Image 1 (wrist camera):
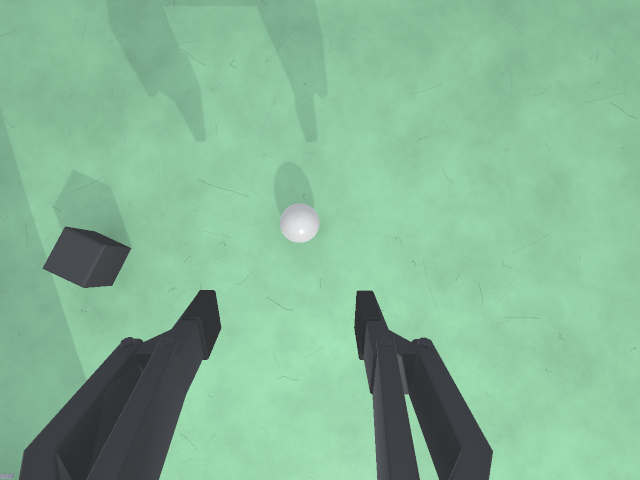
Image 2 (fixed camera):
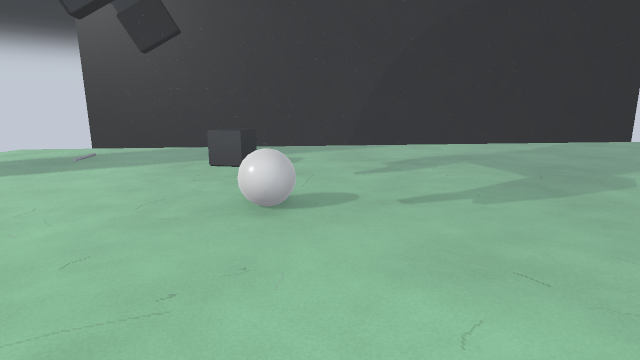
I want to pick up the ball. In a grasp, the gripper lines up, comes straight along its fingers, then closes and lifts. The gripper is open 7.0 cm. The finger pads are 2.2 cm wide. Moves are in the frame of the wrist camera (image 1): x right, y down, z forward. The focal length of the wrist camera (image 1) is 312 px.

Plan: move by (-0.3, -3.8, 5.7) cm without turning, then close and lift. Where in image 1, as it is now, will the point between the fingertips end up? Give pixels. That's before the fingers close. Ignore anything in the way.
(291, 237)

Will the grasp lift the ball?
No

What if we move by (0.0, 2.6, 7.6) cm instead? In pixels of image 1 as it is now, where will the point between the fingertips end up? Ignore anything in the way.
(297, 321)

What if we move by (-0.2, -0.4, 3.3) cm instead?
(288, 291)

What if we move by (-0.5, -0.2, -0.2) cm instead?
(277, 306)

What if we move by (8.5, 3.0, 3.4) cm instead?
(428, 346)

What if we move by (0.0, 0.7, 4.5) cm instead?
(294, 305)

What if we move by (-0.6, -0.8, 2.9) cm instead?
(282, 286)

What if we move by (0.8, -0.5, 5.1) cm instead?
(307, 286)

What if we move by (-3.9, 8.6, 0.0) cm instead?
(211, 477)
